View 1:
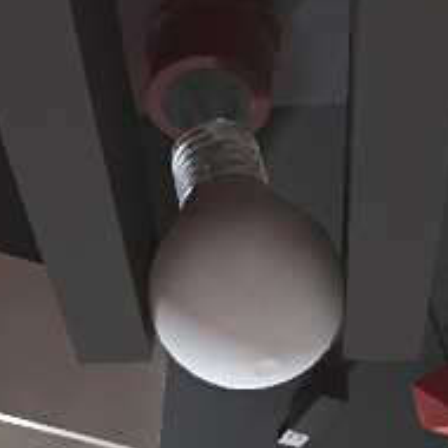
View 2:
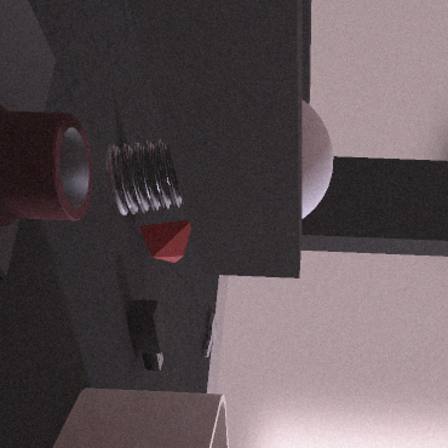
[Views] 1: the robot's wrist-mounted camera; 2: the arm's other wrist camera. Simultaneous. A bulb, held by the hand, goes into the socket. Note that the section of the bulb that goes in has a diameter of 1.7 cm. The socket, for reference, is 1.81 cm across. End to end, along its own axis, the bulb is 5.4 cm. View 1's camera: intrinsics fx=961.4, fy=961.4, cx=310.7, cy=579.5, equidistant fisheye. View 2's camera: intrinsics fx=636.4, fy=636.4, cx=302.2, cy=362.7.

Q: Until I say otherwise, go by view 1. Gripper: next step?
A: Tilt the bulb's rear end 12 degrees left and 2 degrees farther from the camera, pivoting on its leading end. Shift the bulb 2.0 mm left and 5.6 mm closer to the camera. Then guide it straight in.
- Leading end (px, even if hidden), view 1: (213, 150)
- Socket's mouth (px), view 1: (207, 103)
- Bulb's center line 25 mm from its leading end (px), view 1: (234, 240)
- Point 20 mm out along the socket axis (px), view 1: (200, 172)
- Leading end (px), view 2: (115, 181)
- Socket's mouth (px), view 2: (75, 168)
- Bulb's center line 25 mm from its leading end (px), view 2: (216, 167)
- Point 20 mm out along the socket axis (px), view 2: (159, 171)
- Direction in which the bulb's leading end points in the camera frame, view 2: [-0.99, 0.16, -0.06]
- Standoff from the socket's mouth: 7.7 mm
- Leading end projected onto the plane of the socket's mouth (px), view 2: (83, 180)
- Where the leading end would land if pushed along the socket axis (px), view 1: (215, 125)
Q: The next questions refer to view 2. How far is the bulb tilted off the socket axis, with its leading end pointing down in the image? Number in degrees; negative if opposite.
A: 10
